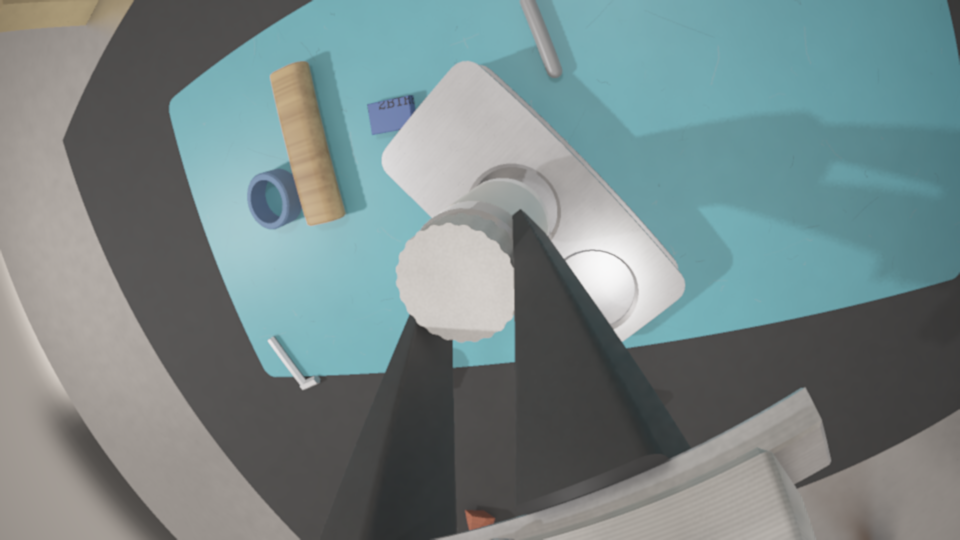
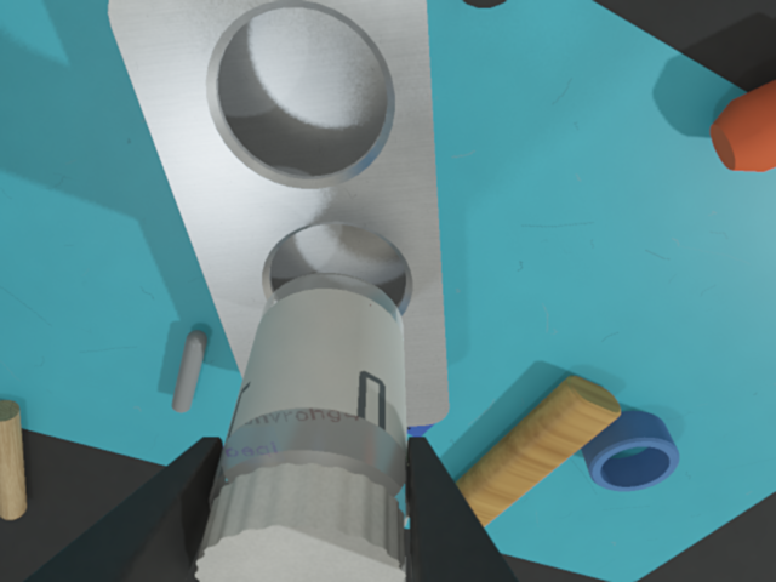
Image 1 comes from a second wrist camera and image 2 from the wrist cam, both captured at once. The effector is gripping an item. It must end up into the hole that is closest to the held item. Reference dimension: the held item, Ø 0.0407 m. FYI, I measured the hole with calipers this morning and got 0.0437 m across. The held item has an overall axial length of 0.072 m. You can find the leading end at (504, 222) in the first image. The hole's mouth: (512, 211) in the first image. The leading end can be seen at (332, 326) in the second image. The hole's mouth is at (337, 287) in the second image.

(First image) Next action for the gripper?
It's lined up and straight, so slide it straight in.

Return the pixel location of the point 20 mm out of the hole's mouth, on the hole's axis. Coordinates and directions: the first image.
(504, 222)

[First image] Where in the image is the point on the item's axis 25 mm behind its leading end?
(492, 238)

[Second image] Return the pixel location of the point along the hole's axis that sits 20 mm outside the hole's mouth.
(332, 328)

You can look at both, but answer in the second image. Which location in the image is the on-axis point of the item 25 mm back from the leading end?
(324, 390)

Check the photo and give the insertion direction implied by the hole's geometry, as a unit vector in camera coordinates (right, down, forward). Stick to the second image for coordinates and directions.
[0.00, -0.60, 0.80]

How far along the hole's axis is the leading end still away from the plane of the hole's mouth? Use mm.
19 mm

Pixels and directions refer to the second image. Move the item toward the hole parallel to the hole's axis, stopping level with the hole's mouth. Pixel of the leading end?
(337, 286)

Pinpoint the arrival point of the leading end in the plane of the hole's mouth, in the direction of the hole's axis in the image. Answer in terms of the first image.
(512, 211)
